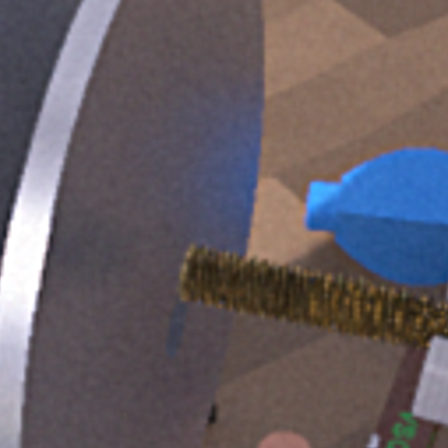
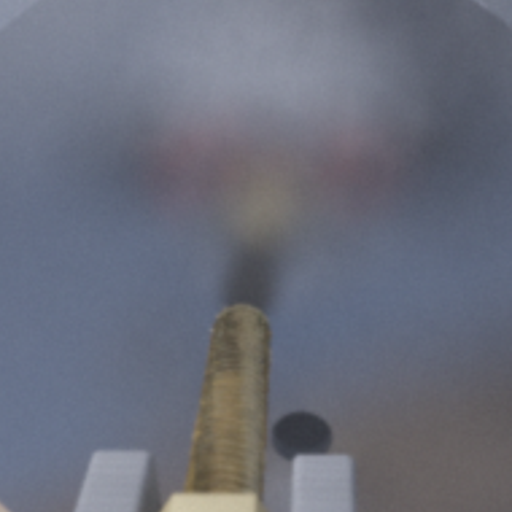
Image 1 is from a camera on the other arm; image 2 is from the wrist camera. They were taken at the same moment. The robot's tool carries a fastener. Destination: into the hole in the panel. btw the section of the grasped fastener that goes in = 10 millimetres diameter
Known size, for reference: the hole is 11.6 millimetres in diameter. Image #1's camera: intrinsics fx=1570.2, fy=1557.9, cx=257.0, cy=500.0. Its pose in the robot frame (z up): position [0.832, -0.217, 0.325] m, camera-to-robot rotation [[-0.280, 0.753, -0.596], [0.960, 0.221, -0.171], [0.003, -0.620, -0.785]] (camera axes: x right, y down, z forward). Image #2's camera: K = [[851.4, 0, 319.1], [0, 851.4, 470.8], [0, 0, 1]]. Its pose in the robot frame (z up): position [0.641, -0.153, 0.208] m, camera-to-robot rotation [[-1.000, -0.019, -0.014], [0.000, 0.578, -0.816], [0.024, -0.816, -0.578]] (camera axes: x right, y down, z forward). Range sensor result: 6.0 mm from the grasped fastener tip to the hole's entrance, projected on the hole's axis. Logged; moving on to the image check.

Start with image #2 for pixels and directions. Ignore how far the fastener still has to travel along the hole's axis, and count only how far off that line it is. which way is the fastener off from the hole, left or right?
left

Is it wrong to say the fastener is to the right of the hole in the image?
Yes

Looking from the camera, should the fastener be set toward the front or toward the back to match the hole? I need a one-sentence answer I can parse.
It should be set toward the back.

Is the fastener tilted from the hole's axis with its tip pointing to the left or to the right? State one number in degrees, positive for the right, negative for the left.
-1

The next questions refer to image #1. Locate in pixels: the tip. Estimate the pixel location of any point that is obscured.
(186, 271)

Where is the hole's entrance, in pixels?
(176, 328)

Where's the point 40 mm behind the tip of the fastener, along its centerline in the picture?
(424, 323)

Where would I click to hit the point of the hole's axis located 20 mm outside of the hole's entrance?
(282, 350)

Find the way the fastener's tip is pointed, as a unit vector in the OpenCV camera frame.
[-0.96, -0.23, 0.13]

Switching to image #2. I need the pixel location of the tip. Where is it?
(242, 330)

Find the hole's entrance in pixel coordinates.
(301, 437)

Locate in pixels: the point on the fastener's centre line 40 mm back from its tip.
(225, 480)

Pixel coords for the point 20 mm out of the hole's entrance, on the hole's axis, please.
(299, 502)

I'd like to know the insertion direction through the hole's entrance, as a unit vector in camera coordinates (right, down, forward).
[0.00, -0.58, 0.82]

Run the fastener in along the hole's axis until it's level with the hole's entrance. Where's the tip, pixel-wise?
(244, 315)

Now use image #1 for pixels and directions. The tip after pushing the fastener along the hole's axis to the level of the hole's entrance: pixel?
(152, 264)
